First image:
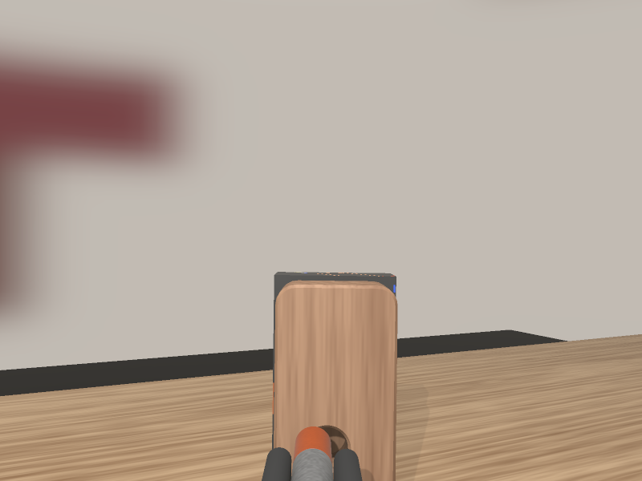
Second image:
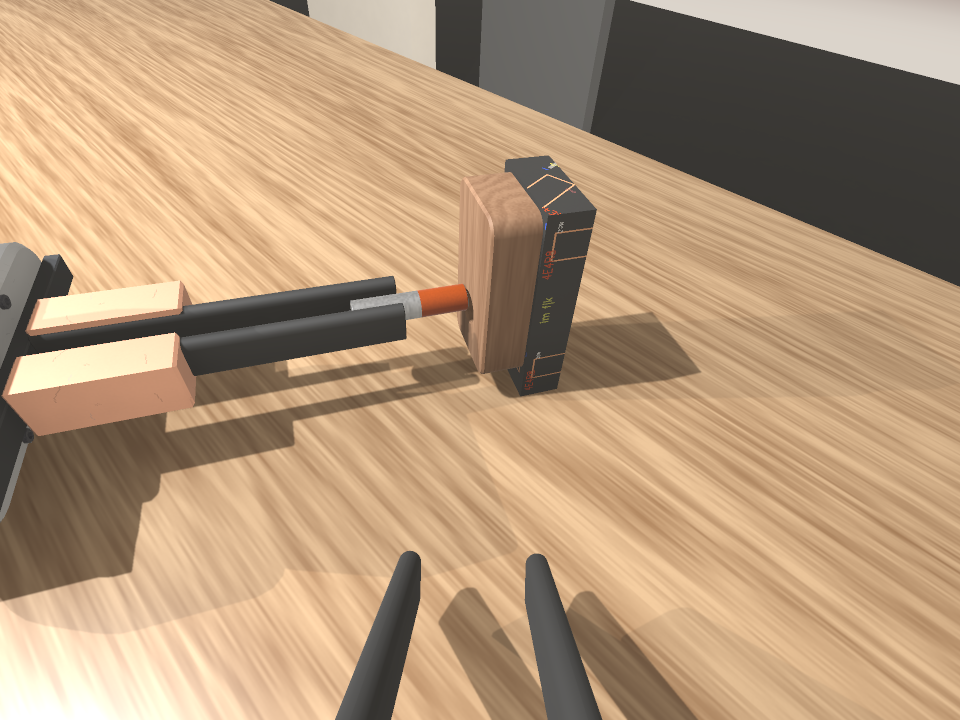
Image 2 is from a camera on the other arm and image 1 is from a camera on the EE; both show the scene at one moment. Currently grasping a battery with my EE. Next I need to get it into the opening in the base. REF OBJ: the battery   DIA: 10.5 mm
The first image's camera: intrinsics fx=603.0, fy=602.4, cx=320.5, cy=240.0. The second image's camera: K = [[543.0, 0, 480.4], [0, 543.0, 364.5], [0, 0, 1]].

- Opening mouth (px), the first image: (326, 449)
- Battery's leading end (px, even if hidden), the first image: (313, 443)
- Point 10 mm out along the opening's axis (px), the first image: (327, 462)
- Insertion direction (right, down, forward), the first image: [-0.01, -0.01, 1.00]
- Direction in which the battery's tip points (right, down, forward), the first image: [-0.01, -0.01, 1.00]
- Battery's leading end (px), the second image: (465, 296)
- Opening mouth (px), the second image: (468, 306)
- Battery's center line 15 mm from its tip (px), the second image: (427, 302)
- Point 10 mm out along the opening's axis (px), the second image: (443, 310)
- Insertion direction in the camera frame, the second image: [0.95, -0.18, 0.25]
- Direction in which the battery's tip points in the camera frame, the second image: [0.95, -0.18, 0.25]
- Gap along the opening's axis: 0.2 mm
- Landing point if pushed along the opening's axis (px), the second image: (465, 296)
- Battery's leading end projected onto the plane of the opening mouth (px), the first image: (313, 443)
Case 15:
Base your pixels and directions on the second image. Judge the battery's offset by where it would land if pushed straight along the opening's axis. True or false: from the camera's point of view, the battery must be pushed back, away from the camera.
False
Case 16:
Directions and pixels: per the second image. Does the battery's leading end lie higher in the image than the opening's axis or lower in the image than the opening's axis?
Higher
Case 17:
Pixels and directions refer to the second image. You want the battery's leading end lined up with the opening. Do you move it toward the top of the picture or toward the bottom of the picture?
Down
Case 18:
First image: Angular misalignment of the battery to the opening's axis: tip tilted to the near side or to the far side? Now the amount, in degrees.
0 deg
